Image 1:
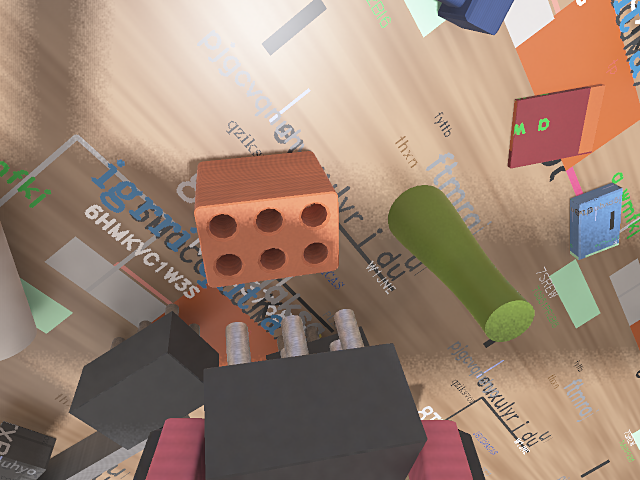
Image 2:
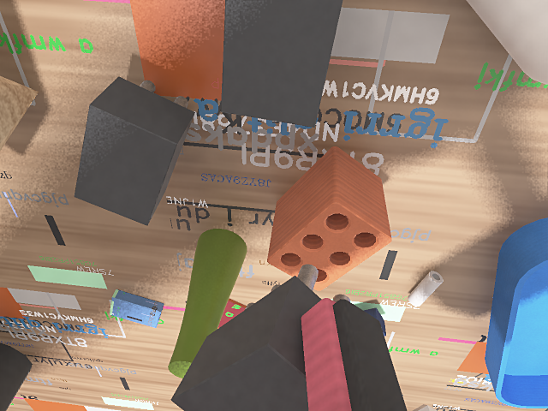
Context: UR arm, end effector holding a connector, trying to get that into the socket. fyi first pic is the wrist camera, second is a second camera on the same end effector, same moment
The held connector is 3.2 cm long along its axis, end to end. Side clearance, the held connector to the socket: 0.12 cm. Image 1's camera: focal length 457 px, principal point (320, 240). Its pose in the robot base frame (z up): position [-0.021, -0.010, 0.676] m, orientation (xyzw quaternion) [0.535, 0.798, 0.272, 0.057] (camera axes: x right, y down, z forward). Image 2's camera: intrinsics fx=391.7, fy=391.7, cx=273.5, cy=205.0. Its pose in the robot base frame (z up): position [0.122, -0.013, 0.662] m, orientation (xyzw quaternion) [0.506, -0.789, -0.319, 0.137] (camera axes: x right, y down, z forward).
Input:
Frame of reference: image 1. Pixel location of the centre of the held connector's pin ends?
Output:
(290, 337)
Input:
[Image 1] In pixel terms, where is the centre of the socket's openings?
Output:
(271, 241)
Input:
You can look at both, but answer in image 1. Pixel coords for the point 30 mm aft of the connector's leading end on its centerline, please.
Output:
(314, 473)
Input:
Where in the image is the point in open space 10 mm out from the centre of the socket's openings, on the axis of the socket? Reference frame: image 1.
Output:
(276, 261)
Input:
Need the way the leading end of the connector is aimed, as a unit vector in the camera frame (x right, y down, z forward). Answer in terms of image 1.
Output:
[-0.19, -0.69, 0.69]
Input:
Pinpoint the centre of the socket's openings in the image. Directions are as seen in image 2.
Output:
(326, 251)
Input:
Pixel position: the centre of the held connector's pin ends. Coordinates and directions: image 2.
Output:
(295, 305)
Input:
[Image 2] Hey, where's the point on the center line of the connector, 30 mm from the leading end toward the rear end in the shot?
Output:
(260, 402)
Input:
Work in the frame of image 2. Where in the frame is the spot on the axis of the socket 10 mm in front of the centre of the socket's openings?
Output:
(326, 275)
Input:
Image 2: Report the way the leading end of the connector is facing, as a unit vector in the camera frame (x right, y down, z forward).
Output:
[0.30, -0.49, 0.82]
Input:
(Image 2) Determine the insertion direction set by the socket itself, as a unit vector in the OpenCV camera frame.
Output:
[0.11, -0.64, 0.76]
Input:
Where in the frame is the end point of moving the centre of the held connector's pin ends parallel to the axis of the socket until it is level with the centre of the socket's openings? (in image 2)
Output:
(300, 238)
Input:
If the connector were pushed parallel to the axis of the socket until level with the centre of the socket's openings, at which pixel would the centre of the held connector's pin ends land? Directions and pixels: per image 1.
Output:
(277, 273)
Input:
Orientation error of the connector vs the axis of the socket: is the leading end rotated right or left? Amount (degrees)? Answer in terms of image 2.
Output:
right, 10.9 degrees
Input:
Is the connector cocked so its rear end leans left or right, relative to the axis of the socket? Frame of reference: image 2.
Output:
left
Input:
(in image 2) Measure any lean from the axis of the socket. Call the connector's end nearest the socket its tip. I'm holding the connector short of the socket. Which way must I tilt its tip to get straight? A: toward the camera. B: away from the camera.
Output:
A
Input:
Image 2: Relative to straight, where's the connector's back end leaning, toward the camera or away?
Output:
It's leaning toward the camera.
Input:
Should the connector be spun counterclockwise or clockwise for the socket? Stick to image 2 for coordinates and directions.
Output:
Counterclockwise
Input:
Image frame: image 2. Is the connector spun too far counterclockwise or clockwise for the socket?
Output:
Clockwise
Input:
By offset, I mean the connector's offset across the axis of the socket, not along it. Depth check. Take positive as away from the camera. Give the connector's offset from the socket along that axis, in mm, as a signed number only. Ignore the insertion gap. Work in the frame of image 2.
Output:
-6
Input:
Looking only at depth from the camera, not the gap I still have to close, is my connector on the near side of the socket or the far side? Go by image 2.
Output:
It's on the near side.
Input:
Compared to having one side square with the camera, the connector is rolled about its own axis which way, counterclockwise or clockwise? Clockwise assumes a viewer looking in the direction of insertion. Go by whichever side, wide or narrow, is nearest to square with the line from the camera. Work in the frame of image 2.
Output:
clockwise
